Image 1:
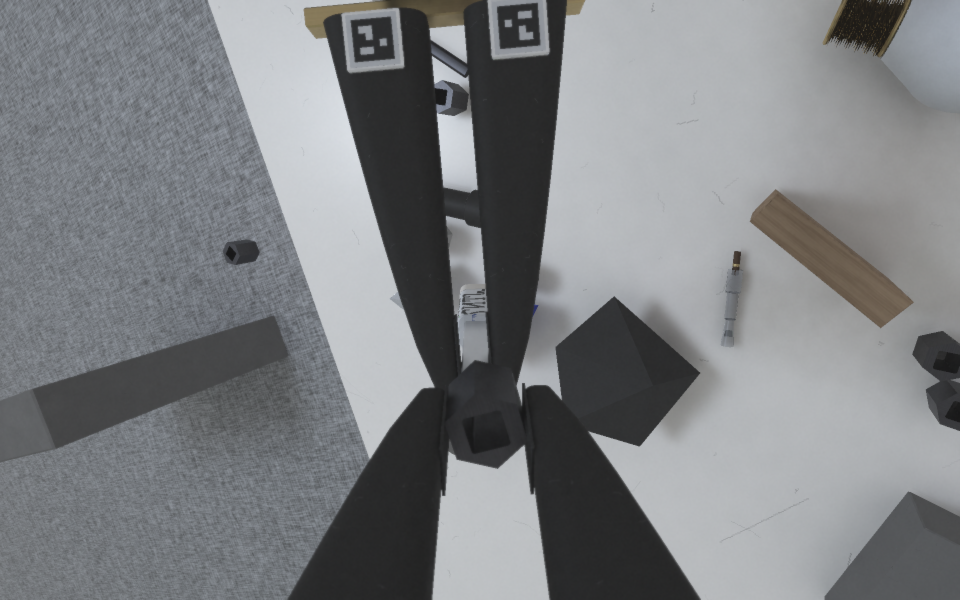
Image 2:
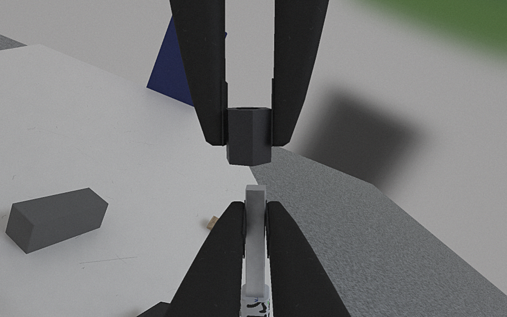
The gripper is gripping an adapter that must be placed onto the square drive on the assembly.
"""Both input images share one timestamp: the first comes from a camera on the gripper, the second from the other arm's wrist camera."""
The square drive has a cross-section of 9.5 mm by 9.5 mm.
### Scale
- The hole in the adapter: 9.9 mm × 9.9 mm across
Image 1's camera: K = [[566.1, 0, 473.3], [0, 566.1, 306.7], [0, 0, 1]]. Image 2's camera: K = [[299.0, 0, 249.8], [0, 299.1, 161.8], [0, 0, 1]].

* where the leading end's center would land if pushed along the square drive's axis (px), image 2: (248, 193)
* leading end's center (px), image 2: (248, 160)
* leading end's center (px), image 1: (485, 392)
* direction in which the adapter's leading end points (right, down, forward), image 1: [0.01, -0.28, 0.96]
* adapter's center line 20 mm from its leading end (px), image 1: (486, 426)
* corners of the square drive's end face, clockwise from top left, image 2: (246, 184), (265, 184), (265, 190), (245, 190)
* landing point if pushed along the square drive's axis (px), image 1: (484, 370)
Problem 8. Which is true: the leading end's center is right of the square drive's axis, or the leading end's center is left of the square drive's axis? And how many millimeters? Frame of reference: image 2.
left, 3.5 mm
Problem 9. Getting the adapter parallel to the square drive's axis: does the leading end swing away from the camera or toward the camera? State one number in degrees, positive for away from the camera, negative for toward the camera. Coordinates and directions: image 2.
-3
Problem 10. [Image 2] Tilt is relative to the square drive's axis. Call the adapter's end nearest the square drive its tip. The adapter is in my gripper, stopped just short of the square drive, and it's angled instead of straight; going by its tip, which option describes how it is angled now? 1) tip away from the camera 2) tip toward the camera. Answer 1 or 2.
1
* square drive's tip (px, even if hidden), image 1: (475, 397)
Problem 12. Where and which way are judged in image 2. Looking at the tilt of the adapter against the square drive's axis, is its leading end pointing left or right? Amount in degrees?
0°
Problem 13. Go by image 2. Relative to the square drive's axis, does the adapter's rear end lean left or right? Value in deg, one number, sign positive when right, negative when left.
0
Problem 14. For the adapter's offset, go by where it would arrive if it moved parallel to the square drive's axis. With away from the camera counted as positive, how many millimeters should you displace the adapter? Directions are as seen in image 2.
8.9 mm
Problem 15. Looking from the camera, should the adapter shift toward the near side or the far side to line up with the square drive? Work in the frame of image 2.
Far side
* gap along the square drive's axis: 14.9 mm
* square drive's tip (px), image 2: (255, 187)
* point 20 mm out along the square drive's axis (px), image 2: (256, 146)
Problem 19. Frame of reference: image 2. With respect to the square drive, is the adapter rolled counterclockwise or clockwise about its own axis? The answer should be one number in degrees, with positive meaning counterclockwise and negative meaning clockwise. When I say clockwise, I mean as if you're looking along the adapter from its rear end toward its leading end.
14
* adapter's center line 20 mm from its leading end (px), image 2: (248, 114)
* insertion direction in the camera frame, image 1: [0.01, -0.32, 0.95]
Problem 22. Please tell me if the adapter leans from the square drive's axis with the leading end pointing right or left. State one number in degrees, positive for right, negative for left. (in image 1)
0
